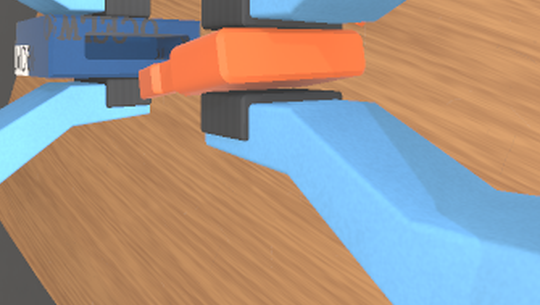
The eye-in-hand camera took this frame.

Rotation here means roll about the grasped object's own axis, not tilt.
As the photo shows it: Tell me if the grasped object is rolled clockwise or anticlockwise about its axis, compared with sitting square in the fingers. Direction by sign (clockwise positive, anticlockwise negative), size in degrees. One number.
-2
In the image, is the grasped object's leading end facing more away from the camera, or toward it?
Away
